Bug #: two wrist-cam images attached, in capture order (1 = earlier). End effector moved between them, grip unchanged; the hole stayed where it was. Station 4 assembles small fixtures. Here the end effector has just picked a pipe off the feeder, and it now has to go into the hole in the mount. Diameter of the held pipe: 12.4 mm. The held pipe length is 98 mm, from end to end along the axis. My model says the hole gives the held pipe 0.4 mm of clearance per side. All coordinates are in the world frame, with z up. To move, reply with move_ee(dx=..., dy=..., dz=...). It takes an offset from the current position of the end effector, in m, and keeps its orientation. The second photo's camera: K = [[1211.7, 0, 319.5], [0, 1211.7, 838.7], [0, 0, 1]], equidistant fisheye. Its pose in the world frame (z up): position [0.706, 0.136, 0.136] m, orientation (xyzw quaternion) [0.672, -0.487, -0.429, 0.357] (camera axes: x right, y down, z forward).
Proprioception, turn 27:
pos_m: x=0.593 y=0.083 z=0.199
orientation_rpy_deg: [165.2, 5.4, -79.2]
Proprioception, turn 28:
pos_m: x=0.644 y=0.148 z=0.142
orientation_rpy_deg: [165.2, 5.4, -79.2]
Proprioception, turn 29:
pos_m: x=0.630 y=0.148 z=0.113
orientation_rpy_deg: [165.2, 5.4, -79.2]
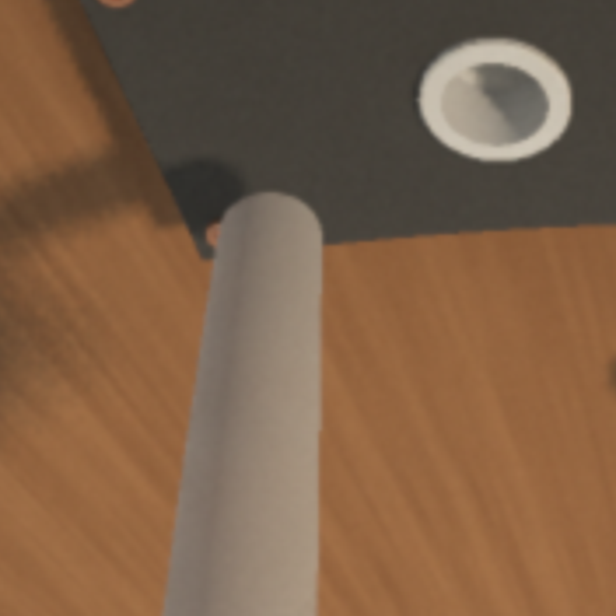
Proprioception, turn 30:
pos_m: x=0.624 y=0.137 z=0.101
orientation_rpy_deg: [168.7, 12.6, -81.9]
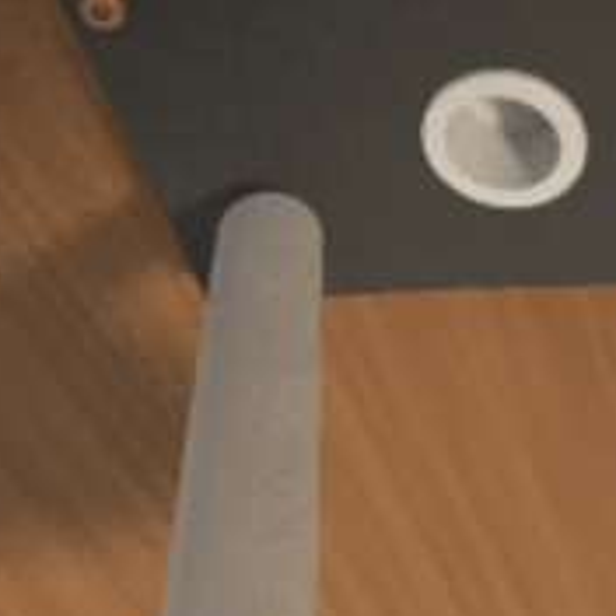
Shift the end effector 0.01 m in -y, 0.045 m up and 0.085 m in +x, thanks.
move_ee(dx=0.085, dy=-0.010, dz=0.045)

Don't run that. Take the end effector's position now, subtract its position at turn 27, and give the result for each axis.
x=0.031 y=0.054 z=-0.098

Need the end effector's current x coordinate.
0.624
